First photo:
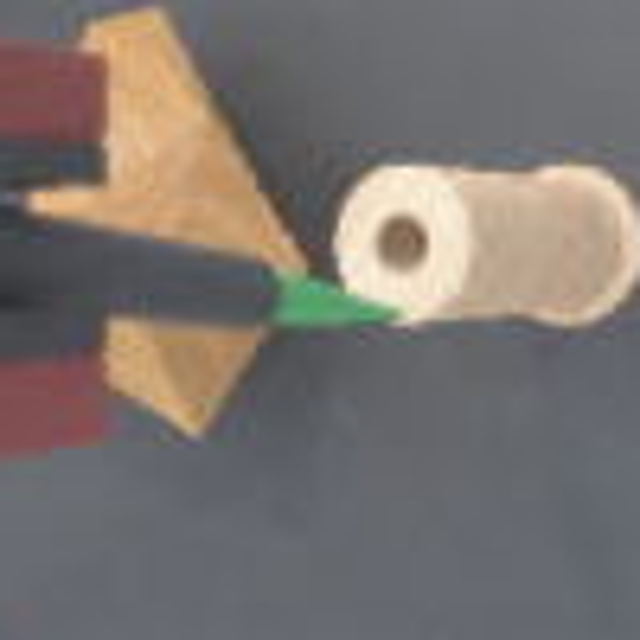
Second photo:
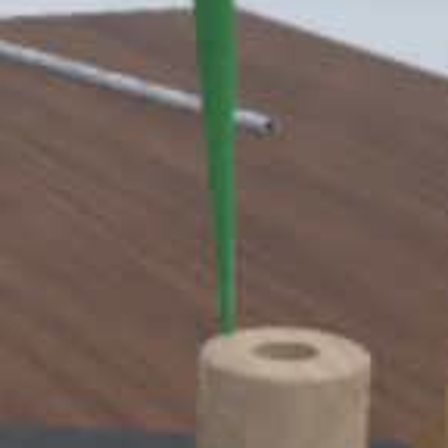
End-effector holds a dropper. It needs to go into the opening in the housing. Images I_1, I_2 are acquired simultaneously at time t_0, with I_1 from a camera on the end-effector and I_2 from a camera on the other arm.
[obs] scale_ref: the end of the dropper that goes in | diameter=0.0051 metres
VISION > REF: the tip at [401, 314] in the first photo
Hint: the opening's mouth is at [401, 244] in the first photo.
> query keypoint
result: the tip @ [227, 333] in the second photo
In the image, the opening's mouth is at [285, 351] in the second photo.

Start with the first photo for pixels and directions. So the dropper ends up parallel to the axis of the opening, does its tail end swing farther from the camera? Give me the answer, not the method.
Yes
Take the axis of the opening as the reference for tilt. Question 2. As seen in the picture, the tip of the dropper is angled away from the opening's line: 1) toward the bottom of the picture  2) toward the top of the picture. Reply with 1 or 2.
1
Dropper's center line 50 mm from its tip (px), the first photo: [243, 292]
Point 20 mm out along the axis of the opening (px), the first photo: [312, 243]
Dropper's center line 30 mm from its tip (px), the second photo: [215, 44]
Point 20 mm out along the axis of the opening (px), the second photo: [294, 147]
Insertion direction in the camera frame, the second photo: [0.00, 0.95, 0.31]
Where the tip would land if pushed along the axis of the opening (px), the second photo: [227, 335]
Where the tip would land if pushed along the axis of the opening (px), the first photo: [402, 314]
